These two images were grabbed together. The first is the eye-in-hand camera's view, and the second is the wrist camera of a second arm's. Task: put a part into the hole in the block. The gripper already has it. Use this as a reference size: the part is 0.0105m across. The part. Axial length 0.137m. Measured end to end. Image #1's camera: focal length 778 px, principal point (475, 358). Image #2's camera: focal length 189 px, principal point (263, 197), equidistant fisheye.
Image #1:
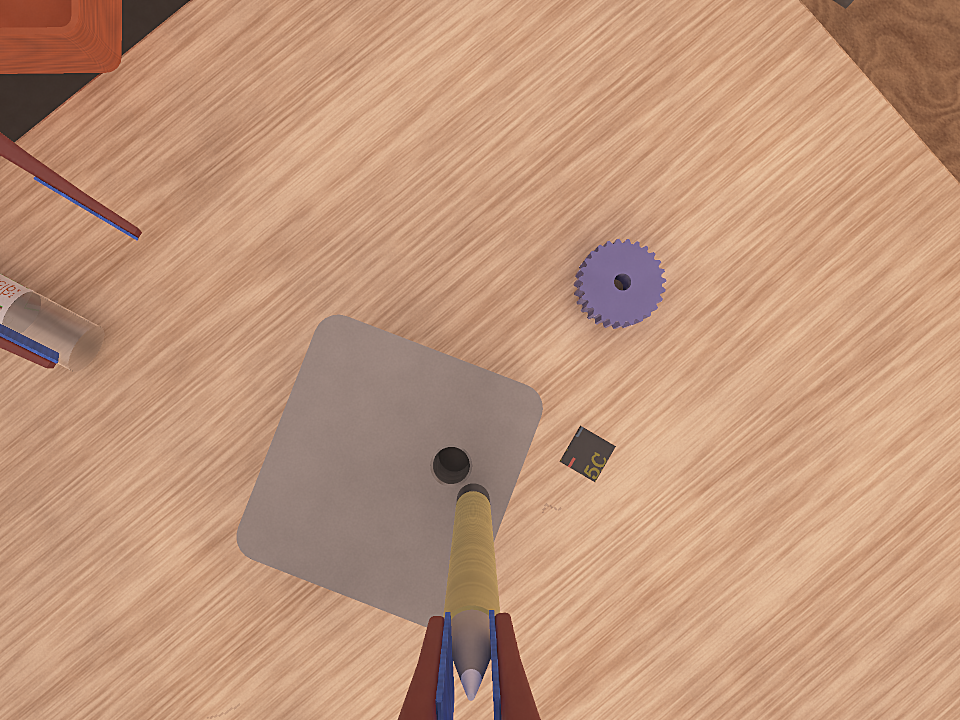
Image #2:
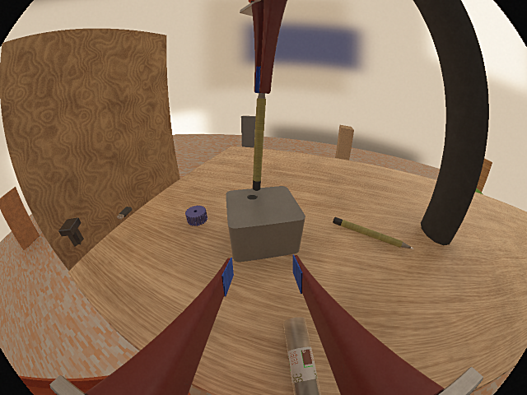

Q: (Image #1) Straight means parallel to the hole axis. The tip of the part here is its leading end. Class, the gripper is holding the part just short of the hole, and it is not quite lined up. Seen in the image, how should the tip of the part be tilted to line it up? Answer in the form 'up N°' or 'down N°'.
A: down 3.8°

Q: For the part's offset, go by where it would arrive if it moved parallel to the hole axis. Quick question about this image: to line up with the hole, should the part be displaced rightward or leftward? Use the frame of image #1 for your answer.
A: It should be displaced leftward.

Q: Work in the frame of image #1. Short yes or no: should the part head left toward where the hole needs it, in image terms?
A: Yes

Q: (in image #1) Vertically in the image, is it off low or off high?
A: Low

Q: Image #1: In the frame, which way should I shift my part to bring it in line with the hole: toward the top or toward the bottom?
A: top

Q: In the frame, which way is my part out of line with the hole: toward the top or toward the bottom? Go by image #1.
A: bottom
